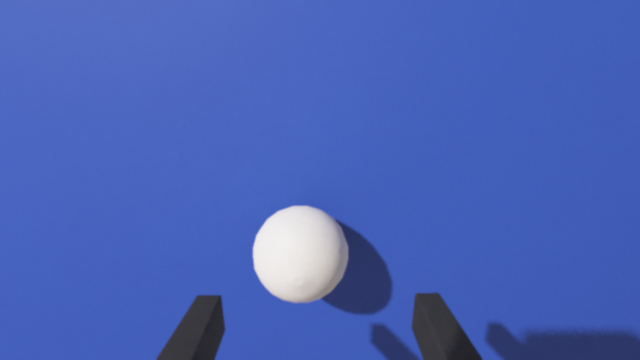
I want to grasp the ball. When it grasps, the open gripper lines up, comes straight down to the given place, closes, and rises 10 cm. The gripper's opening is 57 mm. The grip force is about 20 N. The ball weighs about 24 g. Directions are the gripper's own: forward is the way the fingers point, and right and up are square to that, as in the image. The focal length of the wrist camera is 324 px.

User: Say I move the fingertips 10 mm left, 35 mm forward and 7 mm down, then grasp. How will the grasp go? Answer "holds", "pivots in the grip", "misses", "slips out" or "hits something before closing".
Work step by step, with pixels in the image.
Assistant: Open fingertips: (222, 269) and (362, 267)
Their height above the table: 37 mm
Way in: clear.
The fingers overlap it by 6 mm from their tips.
They meet a corner or a slope.
That's too steep for friction to hold.
Answer: slips out

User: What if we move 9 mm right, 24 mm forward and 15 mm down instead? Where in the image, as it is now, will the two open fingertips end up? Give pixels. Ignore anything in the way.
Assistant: (268, 301) and (415, 300)

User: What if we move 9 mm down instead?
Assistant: (226, 336) and (410, 334)

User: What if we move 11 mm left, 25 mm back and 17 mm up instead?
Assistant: (130, 330) and (403, 327)

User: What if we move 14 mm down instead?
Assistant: (227, 349) and (409, 347)

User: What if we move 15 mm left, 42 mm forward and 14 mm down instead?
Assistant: (217, 272) and (348, 270)
